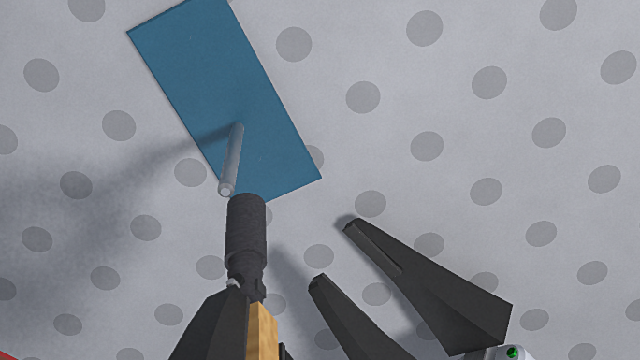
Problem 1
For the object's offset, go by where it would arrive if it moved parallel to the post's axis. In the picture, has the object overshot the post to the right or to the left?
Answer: It has overshot to the right.

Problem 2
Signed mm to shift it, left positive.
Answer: 7.4 mm

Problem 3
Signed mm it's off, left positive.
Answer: -7.4 mm

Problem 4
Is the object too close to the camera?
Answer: Yes.

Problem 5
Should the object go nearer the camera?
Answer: No

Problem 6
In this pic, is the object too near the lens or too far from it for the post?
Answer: Too near

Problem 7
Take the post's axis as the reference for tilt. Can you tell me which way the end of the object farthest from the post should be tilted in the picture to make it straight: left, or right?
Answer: Left

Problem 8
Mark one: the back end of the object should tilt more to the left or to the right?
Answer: left

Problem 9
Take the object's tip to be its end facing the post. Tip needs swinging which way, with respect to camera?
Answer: Away from the camera.
